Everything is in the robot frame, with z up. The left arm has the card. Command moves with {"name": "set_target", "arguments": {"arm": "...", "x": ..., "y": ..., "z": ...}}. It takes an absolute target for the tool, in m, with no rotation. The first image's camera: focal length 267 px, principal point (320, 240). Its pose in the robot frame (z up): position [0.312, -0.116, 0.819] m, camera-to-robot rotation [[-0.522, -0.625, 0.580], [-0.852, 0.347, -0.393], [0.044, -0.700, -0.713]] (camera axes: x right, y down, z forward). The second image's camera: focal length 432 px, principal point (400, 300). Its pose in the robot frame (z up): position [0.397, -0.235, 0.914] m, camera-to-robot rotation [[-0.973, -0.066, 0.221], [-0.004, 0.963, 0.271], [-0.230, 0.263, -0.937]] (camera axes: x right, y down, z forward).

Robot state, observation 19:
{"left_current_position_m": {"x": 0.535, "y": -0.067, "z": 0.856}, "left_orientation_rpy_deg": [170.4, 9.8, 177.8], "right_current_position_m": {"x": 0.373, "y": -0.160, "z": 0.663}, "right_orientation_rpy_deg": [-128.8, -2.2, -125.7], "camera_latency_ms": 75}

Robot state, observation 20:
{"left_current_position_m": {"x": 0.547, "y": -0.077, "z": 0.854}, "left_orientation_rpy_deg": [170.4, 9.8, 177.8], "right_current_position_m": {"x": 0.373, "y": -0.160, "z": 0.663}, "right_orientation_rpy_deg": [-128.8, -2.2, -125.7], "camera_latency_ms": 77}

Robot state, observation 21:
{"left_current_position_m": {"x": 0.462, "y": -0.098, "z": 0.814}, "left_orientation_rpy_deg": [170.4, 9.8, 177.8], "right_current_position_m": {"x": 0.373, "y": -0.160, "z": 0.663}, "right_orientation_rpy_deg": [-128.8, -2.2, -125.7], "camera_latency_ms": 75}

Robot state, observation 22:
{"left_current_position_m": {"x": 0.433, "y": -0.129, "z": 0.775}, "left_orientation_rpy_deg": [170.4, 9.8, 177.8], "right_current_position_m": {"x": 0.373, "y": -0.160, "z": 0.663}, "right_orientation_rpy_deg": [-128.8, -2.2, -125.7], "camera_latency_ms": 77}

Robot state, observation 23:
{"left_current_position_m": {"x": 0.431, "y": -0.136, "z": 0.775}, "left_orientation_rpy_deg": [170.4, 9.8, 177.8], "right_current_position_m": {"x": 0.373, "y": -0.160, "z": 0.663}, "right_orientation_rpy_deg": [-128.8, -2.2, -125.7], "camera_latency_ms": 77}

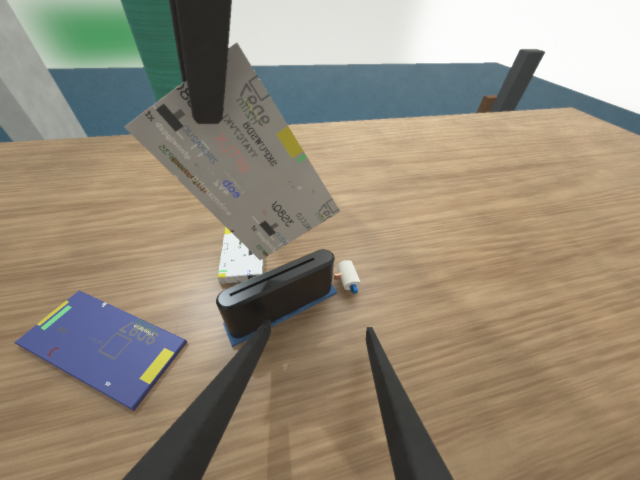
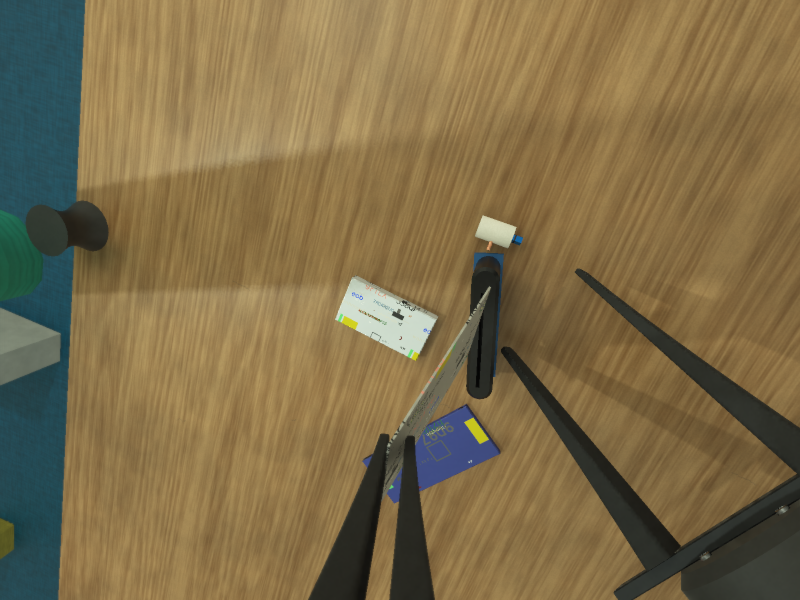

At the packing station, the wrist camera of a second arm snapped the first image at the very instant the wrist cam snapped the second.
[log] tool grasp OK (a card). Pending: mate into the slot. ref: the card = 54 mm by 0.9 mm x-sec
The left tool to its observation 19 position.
{"name": "set_target", "arguments": {"arm": "left", "x": 0.535, "y": -0.067, "z": 0.856}}
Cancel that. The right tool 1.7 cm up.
{"name": "set_target", "arguments": {"arm": "right", "x": 0.373, "y": -0.160, "z": 0.680}}
